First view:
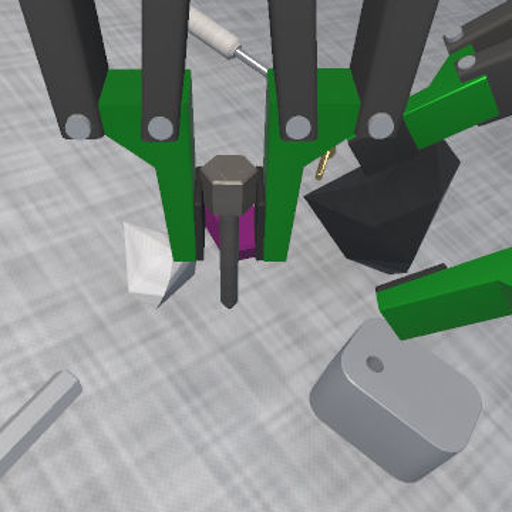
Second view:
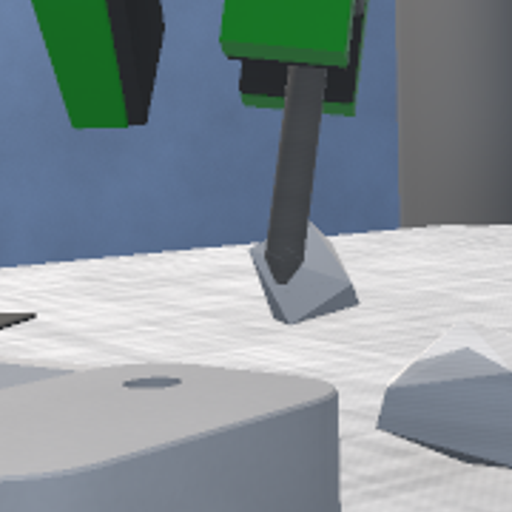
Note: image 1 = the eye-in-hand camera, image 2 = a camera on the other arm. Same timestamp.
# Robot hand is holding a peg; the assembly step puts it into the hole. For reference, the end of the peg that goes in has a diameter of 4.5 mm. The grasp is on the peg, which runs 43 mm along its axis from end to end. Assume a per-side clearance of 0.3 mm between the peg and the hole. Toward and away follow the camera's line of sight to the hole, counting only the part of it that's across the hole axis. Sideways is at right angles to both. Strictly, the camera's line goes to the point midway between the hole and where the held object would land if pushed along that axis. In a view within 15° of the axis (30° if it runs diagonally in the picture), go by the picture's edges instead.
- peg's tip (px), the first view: x=229, y=307
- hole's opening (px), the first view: x=375, y=364
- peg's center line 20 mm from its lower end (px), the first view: x=229, y=249
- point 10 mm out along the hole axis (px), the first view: x=393, y=344
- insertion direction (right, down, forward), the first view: [-0.30, 0.61, 0.73]
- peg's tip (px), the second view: x=281, y=283
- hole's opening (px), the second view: x=152, y=382
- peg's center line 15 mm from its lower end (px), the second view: x=296, y=157
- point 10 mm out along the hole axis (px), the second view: x=149, y=269
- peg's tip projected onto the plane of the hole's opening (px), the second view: x=281, y=310
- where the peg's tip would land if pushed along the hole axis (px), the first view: x=225, y=313
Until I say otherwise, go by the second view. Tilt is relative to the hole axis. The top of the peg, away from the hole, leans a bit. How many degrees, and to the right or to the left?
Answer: 9° to the right
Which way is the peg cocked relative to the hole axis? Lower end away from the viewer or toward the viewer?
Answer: toward
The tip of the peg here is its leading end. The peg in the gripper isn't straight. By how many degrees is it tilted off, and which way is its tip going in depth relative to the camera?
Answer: 17°, tip toward the camera
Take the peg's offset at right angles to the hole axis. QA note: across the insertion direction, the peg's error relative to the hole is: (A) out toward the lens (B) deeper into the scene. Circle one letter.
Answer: B
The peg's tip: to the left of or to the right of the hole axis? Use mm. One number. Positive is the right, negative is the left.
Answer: 12.9
